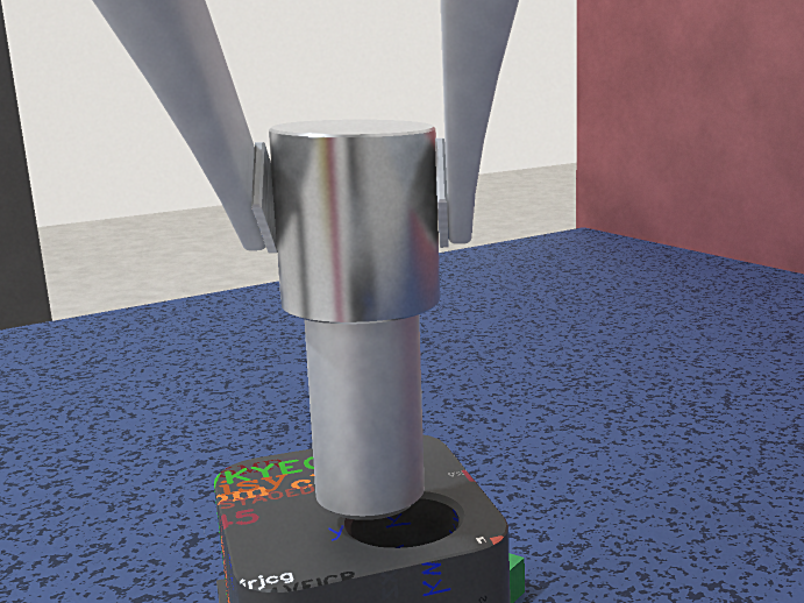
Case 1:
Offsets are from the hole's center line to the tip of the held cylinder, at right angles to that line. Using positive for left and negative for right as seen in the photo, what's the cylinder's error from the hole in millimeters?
+7.3 mm
